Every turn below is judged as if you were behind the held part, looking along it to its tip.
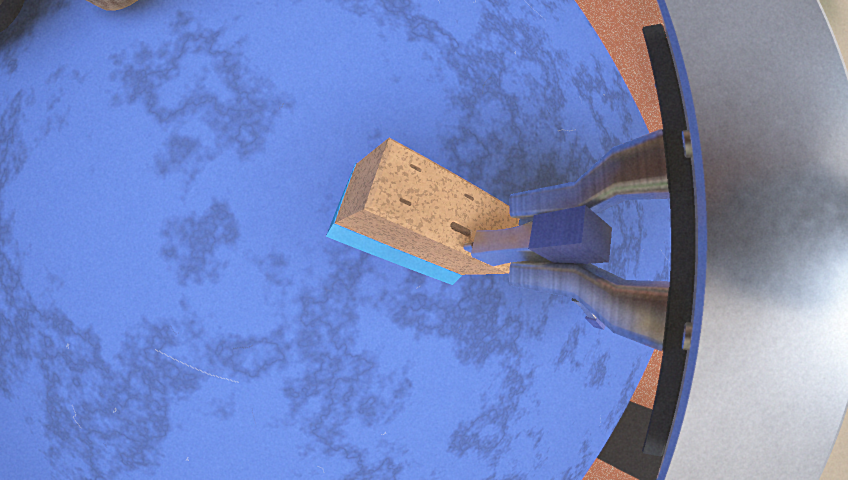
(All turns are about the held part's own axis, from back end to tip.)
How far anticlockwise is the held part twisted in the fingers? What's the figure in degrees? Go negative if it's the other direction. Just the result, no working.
-21
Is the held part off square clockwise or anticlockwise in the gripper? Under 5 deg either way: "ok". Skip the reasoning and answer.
Clockwise
